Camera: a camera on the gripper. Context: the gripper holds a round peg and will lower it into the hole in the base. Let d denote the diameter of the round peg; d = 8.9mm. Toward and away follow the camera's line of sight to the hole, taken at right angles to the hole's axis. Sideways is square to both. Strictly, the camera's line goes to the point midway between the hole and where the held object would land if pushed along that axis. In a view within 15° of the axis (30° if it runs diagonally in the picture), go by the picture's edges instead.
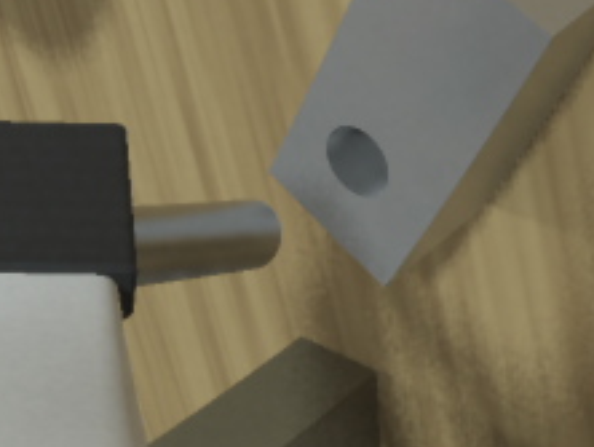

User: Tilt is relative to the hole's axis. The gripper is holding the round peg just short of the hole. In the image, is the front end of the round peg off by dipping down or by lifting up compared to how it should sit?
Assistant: down
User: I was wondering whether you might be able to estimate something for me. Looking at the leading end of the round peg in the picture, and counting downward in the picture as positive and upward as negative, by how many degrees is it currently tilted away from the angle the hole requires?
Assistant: +14°
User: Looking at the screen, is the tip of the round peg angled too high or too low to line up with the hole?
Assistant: Too low
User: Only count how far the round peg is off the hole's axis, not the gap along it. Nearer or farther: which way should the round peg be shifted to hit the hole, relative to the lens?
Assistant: Farther
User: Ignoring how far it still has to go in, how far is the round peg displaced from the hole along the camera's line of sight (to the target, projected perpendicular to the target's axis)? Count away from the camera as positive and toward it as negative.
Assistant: -1.6 mm
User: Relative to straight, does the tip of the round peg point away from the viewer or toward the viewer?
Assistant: away
